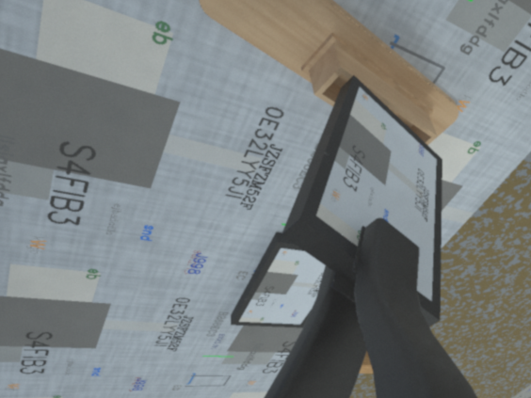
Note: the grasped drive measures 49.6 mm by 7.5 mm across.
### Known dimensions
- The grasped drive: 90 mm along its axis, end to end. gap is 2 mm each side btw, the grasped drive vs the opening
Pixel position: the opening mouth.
(381, 117)
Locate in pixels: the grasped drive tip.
(394, 125)
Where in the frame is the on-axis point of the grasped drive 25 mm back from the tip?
(388, 156)
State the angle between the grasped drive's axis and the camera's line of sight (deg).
27
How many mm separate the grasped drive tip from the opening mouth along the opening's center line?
11.4 mm
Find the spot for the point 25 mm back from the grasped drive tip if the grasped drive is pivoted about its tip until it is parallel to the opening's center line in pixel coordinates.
(409, 167)
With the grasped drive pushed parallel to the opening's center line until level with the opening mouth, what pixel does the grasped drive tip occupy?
(388, 107)
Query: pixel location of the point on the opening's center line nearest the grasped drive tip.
(386, 134)
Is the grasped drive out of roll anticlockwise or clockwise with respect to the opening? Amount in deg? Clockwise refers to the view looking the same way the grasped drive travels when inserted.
0°
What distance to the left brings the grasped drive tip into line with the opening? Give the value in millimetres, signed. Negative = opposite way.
4.1
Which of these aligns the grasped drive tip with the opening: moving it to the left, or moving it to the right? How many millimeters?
4.1 mm left
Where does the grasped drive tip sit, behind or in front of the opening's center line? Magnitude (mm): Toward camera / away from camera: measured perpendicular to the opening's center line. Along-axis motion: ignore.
3.8 mm in front
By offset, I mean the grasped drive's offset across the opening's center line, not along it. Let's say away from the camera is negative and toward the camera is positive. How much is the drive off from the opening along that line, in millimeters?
+3.8 mm
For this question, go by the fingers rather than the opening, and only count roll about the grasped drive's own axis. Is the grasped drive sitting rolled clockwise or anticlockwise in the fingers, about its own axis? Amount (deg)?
0°
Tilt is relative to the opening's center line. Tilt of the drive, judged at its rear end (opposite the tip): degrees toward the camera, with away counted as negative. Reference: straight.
17°
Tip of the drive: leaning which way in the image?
Right
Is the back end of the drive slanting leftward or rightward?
It slants leftward.
